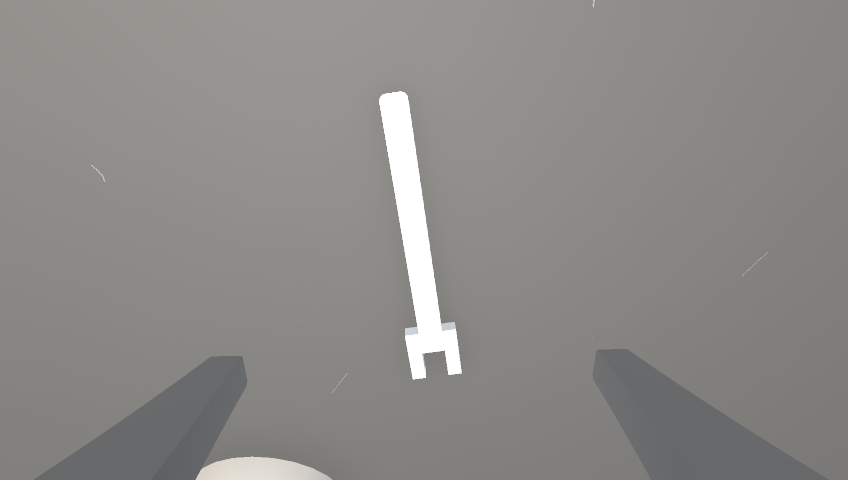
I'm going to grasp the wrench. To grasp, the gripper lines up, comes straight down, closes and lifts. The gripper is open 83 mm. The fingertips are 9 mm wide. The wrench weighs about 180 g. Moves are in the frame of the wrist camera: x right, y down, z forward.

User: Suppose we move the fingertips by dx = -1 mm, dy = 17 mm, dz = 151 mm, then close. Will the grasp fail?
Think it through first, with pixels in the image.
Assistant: Open fingertips: (352, 317) and (488, 315)
Their height above the table: 5 mm
Way in: clear.
The fingers overlap it by 4 mm from their tips.
Width at the pads: 14 mm
Once gripped, the pads press on it about 5° from head-on.
Weight: about 180 g
Center of mass: (419, 262), 35 mm horizontally from the middle of where it's gripped
The pads can hold that.
Answer: No

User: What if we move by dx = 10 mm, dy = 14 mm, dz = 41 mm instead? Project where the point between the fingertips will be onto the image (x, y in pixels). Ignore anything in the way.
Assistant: (451, 368)

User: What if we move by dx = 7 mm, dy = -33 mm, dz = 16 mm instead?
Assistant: (446, 230)
